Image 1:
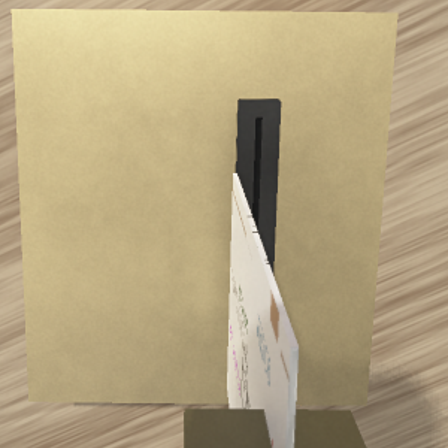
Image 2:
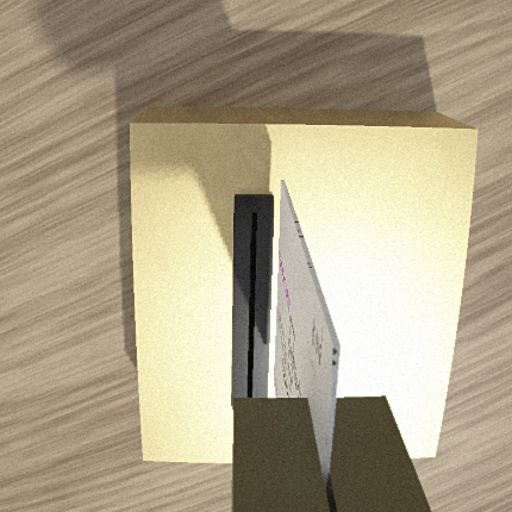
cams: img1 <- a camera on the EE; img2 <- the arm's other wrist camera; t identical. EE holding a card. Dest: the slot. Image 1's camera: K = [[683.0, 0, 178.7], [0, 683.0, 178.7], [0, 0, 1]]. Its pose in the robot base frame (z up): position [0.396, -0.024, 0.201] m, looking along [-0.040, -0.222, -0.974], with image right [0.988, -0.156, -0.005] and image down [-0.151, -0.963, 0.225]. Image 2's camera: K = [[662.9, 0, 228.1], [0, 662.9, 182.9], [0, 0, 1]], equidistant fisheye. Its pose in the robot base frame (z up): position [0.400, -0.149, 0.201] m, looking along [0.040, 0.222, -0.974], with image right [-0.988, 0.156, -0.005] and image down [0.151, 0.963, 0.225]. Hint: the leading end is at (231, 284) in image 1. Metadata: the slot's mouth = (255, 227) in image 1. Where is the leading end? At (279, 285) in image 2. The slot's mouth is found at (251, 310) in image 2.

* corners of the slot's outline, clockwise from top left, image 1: (255, 120), (262, 120), (254, 326), (248, 326)
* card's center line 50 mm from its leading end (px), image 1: (252, 396)
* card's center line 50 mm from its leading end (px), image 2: (297, 388)
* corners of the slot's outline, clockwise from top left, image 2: (250, 215), (257, 215), (252, 395), (246, 395)
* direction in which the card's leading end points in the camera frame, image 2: [0.01, -0.23, 0.97]
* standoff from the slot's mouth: 10 mm
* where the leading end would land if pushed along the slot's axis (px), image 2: (276, 271)
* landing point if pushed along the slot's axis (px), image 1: (228, 269)
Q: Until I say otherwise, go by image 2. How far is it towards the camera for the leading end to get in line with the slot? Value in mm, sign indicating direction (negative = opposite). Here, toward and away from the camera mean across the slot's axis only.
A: -10
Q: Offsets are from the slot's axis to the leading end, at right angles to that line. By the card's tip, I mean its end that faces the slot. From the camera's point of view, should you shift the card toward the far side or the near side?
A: The far side
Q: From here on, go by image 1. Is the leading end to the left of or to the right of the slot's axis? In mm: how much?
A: left, 9 mm
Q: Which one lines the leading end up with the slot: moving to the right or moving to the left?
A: right
